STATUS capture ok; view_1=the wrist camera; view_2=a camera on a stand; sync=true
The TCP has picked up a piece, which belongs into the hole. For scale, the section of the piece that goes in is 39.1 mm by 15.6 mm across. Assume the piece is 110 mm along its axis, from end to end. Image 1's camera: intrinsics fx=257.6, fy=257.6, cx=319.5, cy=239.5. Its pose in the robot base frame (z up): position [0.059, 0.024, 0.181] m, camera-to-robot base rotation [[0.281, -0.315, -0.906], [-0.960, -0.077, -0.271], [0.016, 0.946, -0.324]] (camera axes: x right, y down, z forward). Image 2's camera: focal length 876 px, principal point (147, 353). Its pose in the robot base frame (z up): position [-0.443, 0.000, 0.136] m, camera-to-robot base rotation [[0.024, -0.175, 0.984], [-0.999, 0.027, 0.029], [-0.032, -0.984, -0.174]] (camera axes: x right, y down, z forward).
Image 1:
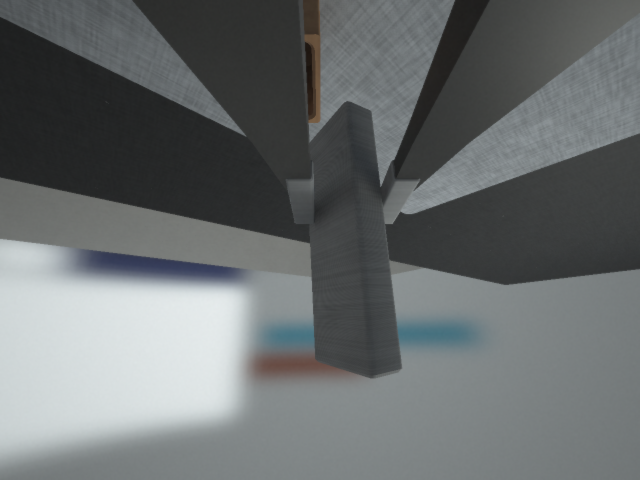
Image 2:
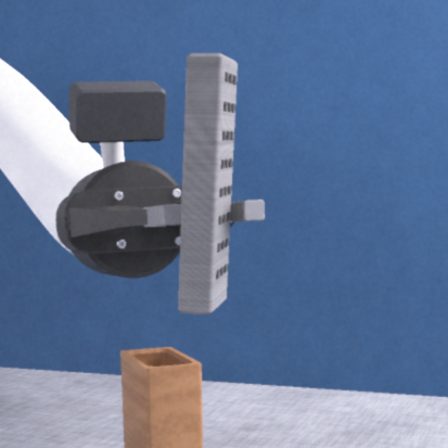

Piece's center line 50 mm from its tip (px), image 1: (342, 224)
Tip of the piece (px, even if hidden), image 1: (335, 129)
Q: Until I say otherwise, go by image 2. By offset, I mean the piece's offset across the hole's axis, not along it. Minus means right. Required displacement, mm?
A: 21.0 mm
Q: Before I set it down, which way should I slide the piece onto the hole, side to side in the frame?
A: Left
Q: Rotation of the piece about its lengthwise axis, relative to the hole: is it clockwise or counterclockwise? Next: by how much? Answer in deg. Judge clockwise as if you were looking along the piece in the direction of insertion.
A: Clockwise, 30°
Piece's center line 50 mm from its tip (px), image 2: (207, 197)
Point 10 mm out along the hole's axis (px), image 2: (158, 335)
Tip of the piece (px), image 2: (203, 306)
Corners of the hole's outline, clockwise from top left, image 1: (269, 44), (311, 43), (313, 117), (282, 118)
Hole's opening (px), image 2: (159, 357)
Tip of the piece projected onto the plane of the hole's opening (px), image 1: (334, 94)
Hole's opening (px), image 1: (294, 86)
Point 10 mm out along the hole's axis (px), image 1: (294, 101)
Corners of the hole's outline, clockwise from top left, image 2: (129, 351), (165, 348), (191, 363), (151, 366)
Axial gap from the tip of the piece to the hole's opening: 23.0 mm
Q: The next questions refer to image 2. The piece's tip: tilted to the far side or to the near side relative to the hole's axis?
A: Far side
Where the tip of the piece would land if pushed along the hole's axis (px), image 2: (204, 355)
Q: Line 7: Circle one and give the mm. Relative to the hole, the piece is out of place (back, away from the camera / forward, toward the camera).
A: Back, away from the camera, 1.0 mm
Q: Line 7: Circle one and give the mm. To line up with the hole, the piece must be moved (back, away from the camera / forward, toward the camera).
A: Forward, toward the camera, 1.0 mm
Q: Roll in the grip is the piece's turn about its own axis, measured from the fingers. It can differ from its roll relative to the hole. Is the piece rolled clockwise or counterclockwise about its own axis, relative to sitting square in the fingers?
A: Clockwise
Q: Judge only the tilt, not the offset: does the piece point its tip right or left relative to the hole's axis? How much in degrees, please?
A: Left, 3°
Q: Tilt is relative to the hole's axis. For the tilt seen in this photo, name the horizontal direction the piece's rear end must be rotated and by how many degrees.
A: Left, 3°
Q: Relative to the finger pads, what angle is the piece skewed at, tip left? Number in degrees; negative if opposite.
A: +3
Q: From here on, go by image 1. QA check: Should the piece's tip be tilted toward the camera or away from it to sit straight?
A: The tip should be tilted 5° away from the camera.
